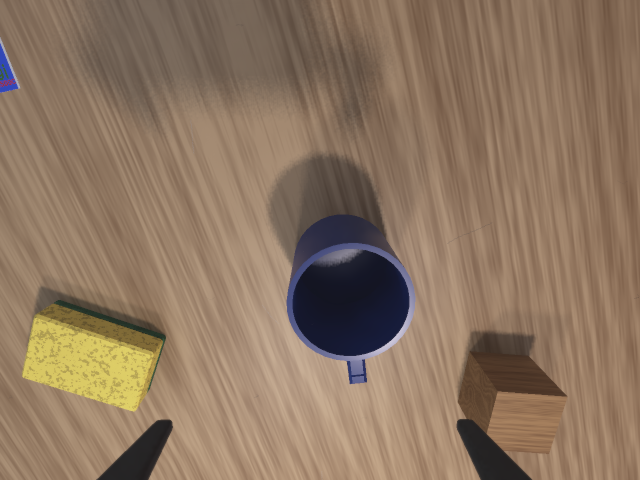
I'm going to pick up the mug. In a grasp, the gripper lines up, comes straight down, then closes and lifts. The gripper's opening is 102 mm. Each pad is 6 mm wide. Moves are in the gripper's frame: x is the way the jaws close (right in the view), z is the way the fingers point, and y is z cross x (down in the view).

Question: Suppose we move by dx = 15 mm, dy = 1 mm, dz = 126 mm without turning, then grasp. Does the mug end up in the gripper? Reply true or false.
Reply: true

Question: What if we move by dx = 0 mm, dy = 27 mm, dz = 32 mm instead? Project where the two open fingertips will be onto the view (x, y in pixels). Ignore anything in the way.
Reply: (204, 421) and (425, 421)

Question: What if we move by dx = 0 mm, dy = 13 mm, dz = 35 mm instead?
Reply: (204, 390) and (425, 389)
